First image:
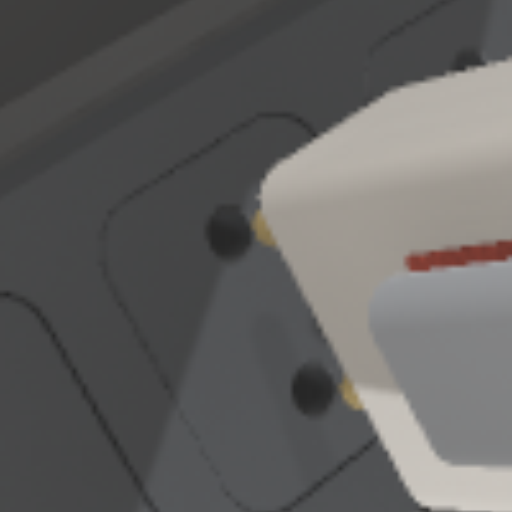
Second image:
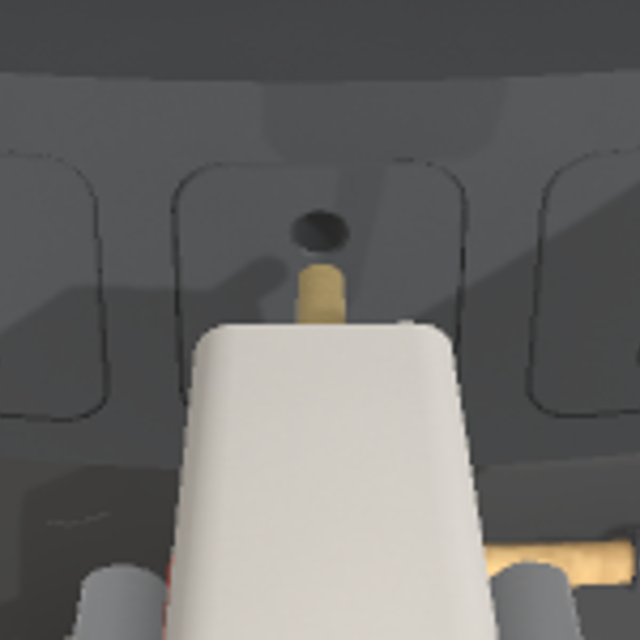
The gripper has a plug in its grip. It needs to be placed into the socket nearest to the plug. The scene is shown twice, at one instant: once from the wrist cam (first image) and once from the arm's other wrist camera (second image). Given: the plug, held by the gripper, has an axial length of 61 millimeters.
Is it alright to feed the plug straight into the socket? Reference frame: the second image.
Yes. It's lined up and straight, so push it straight in.

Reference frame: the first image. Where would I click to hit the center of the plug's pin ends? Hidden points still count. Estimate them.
(314, 307)

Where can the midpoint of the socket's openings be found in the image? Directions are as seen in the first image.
(273, 312)

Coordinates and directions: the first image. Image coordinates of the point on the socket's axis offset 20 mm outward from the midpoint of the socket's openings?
(382, 302)

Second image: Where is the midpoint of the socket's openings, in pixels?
(319, 305)

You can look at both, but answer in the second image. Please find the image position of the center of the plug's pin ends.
(319, 350)

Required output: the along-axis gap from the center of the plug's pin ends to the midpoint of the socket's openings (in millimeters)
8.0 mm

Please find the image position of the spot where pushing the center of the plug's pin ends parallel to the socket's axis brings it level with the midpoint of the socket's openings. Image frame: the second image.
(319, 306)

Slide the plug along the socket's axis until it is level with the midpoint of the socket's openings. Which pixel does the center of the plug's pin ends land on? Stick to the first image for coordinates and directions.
(273, 311)
